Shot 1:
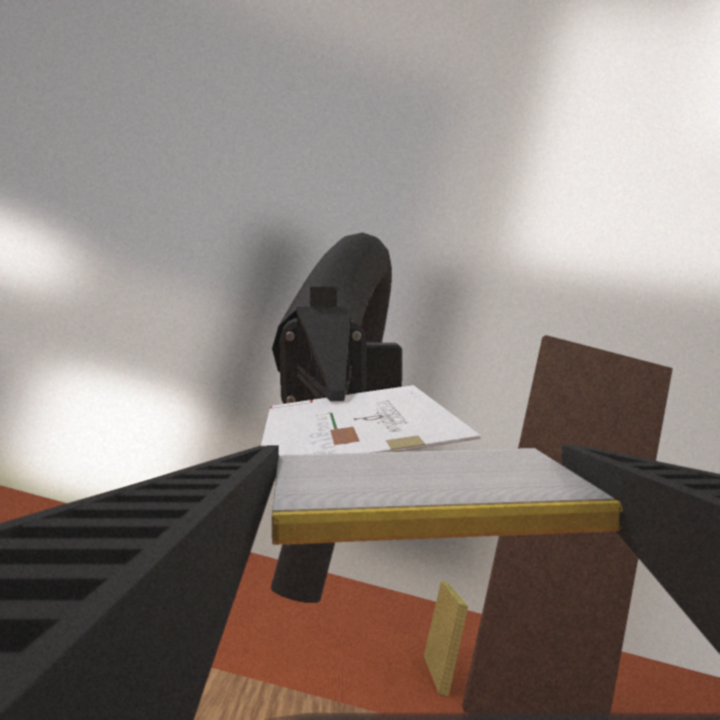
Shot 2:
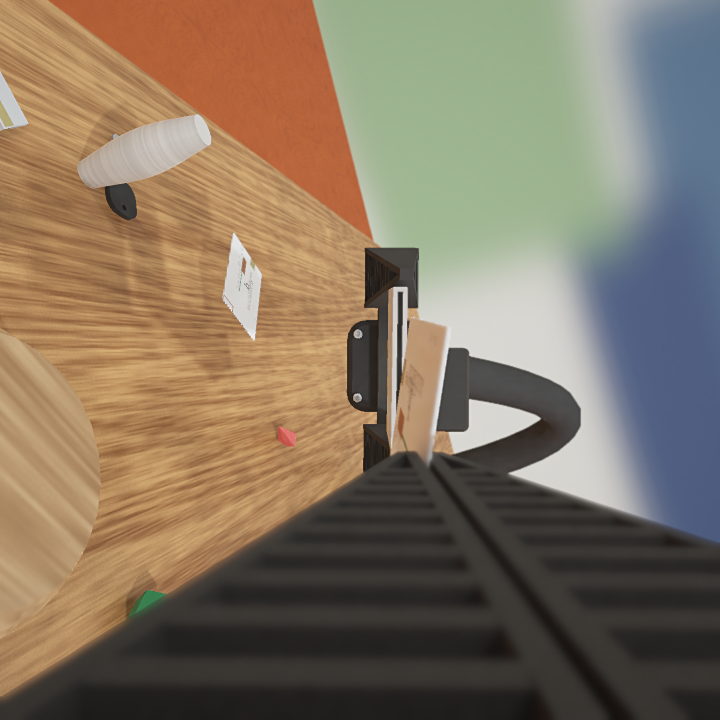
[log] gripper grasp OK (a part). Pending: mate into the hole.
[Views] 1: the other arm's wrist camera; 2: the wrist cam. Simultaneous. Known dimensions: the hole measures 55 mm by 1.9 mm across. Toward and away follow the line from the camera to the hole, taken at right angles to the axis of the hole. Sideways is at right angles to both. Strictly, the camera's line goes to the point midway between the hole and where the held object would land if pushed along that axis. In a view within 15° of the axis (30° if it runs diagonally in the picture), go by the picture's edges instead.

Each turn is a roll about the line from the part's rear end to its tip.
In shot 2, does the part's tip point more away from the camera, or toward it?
Away
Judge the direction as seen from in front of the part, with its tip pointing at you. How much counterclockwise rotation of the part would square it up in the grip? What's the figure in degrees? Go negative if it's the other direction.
-7
